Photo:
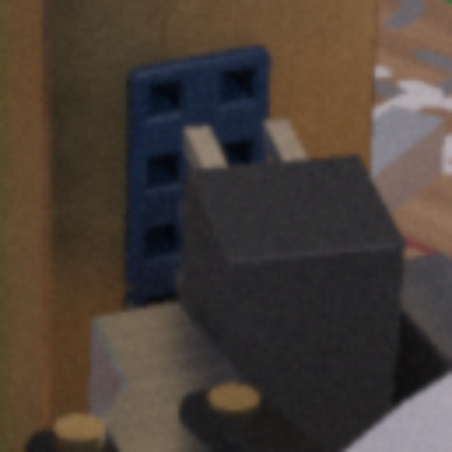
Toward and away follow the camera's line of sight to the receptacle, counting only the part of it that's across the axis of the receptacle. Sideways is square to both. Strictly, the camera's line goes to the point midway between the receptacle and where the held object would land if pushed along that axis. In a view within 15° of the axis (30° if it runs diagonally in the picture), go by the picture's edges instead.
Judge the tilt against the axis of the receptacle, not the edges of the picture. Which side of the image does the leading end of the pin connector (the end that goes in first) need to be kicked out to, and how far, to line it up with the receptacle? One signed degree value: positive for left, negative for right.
10°
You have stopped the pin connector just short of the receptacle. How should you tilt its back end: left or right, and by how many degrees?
Right, 10°
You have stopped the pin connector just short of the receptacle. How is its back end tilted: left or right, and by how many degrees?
Left, 10°
